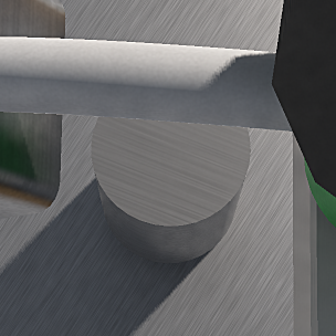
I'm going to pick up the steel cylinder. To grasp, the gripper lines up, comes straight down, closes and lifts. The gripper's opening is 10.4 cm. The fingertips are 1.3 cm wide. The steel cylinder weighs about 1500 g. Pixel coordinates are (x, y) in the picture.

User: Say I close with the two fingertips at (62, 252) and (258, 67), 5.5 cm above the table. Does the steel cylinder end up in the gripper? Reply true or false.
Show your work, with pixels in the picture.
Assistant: Way in: clear.
The fingers overlap it by 1.5 cm from their tips.
Width at the pads: 5.7 cm
Once gripped, the pads press on it head-on.
Weight: about 1500 g
Center of mass: (169, 174), 0.3 cm horizontally from the middle of where it's gripped
The pads can hold that.
Answer: true
